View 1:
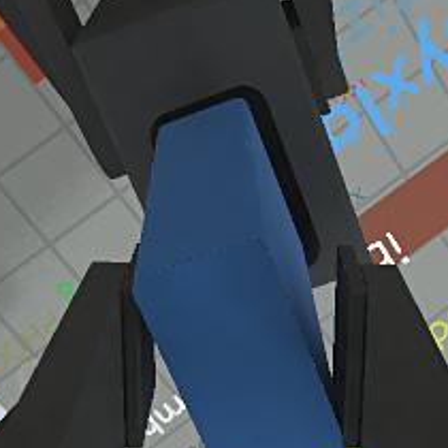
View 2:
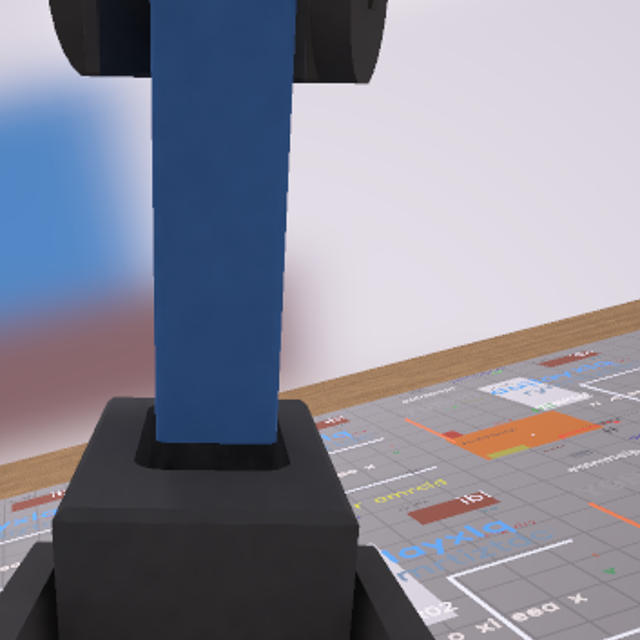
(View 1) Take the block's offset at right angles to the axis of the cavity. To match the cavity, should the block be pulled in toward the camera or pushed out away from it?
Pushed out
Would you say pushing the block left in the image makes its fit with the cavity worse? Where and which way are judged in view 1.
Yes
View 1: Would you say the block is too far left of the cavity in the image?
Yes
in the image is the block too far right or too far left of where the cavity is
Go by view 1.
too far left
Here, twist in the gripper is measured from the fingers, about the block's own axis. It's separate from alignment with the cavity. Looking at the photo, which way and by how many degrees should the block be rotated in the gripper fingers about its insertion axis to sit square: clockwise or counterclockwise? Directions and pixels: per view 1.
clockwise, 21°
